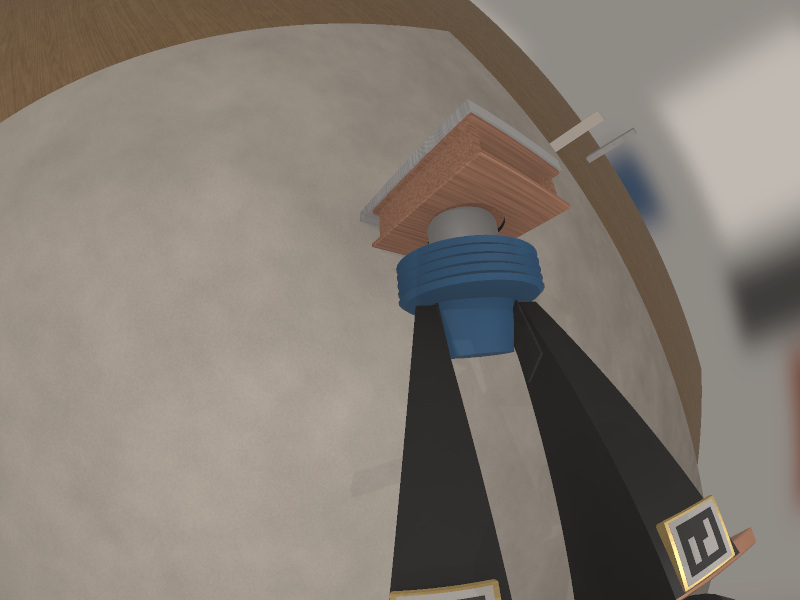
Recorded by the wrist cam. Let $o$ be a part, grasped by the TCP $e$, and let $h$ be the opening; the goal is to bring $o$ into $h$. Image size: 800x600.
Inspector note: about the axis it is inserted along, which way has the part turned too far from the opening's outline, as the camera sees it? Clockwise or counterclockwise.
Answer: counterclockwise
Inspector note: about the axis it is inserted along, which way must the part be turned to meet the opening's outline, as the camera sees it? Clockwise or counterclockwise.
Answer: clockwise
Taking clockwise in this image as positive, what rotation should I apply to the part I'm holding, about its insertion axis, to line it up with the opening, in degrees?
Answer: +30°
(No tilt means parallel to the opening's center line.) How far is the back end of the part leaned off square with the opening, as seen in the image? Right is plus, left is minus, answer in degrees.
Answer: 2°
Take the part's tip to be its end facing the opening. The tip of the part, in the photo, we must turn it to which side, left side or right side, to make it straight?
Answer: right
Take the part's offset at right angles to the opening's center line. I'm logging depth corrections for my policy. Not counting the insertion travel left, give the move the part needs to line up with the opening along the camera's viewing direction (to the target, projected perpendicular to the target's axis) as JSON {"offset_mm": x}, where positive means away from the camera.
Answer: {"offset_mm": 2}
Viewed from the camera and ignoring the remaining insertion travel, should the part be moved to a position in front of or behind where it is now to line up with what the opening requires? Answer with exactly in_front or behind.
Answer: behind
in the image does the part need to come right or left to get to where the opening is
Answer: right
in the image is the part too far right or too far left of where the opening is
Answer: too far left
